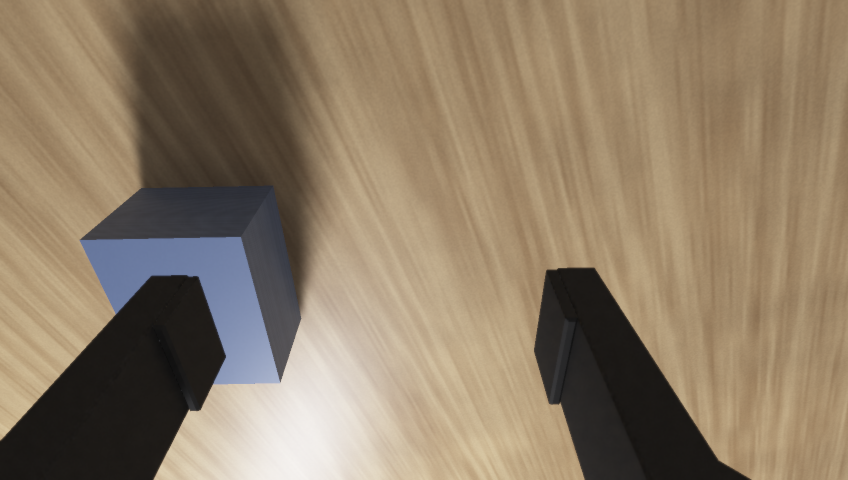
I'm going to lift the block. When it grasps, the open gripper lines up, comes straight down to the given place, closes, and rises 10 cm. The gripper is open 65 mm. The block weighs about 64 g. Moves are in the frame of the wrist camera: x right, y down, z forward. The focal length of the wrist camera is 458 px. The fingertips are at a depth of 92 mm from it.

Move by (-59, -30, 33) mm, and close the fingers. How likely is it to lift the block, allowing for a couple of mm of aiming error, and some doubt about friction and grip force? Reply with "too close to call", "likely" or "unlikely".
too close to call

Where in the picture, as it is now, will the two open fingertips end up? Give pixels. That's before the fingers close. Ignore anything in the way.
(53, 187) and (292, 183)

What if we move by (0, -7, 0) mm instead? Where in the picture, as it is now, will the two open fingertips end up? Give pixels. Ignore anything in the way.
(214, 280) and (539, 274)

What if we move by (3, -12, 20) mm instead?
(263, 256) and (529, 251)
